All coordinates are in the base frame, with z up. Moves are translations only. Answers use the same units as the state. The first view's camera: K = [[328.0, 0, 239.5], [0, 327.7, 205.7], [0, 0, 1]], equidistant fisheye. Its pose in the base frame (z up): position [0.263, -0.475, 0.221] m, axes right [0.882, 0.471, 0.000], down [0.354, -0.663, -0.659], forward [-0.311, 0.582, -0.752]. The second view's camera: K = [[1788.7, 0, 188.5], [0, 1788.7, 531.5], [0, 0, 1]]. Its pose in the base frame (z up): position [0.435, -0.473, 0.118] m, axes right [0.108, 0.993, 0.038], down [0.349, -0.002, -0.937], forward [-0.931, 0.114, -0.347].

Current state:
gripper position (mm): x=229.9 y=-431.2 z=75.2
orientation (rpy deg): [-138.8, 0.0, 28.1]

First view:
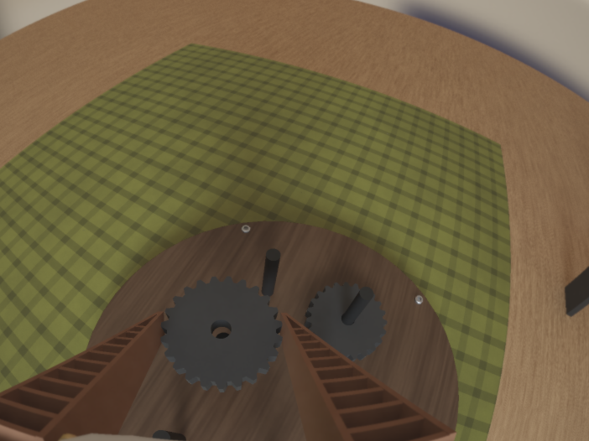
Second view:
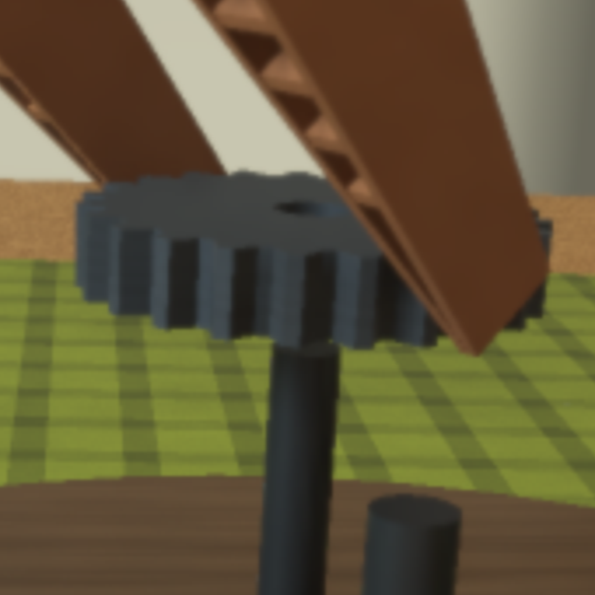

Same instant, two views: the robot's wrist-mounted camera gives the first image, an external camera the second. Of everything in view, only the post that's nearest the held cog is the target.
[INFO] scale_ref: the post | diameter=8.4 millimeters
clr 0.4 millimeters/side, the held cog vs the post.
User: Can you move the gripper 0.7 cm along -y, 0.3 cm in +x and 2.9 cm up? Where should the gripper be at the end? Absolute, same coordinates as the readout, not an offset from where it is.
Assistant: x=232.9 y=-438.2 z=104.2
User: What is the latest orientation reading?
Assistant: [-138.8, 0.0, 28.1]
